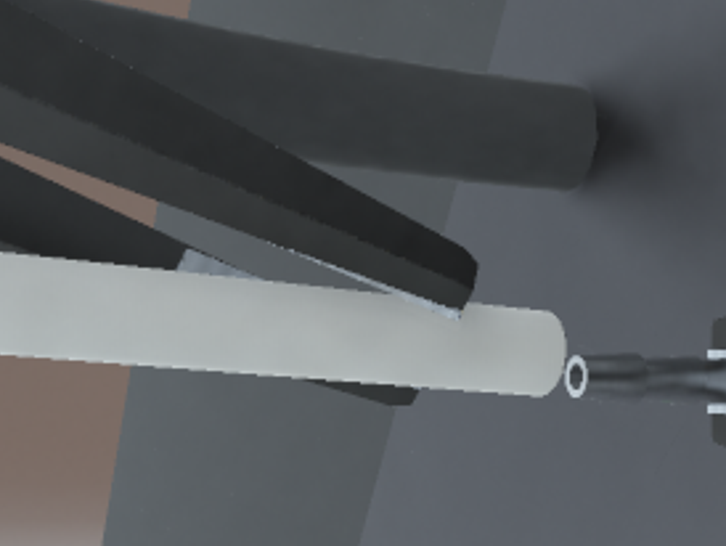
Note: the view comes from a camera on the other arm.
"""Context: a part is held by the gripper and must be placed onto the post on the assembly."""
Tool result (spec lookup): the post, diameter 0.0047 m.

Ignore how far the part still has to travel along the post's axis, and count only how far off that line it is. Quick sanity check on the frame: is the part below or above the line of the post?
Above
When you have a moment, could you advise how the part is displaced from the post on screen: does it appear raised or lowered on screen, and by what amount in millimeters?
Raised, 2 mm
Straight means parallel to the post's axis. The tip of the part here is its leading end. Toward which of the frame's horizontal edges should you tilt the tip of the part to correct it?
Toward the top edge
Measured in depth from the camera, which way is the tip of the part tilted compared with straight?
Away from the camera
